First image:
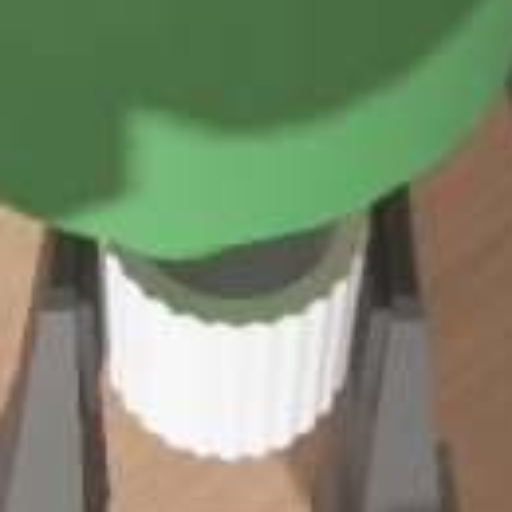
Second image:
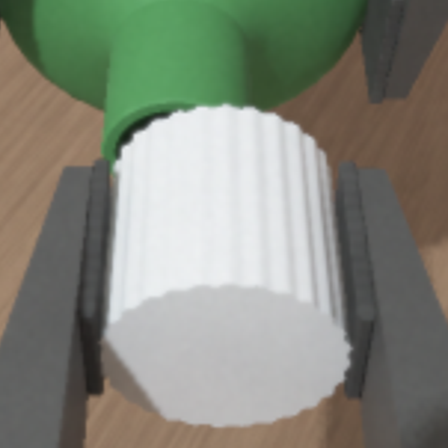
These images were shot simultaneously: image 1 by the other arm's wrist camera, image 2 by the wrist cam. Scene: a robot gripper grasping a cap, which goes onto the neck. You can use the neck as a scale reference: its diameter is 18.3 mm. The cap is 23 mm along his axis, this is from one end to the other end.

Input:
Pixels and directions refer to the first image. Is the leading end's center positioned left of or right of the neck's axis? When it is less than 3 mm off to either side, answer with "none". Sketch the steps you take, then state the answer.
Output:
Leading end at (232, 196), neck at (175, 168)
Gap along the axis ≈ 4.4 mm
Pushed straight on, it lands at (233, 168)
Its miss has a component of 58.2 px right
Scale that way ≈ 10.98 px/mm
Offset = 58.2 / 10.98 = 5.3 mm
=> right
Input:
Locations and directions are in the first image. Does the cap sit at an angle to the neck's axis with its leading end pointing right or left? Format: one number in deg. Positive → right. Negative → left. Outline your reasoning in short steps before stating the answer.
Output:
Leading end at (232, 196)
20 mm back along its center line: (226, 311)
If it were straight, that would be at (226, 311)
The difference has a component of 0.0 px right
At about 9.93 px/mm, that's 0.0 / 9.93 = 0.0 mm
Its tail end leans asin(0.0 / 20) = 0° that way
=> 0
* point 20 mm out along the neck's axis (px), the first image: (174, 287)
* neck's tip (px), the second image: (177, 154)
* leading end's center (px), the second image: (221, 183)
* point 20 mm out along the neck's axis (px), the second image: (173, 294)
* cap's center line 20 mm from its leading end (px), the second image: (223, 330)
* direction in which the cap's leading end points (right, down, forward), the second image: [0.02, -0.65, 0.76]
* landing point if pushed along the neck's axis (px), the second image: (221, 155)
